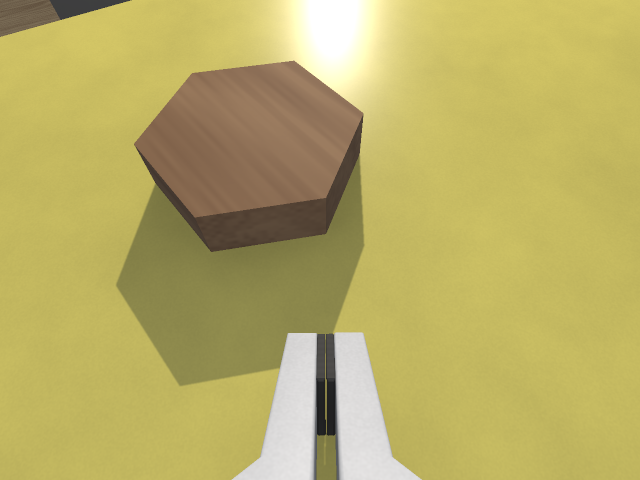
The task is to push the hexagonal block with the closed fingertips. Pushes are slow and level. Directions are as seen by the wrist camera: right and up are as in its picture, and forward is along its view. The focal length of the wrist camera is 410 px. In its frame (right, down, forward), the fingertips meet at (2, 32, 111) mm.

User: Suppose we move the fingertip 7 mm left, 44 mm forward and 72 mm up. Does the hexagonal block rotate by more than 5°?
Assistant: Yes

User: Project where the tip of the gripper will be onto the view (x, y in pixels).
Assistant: (306, 136)
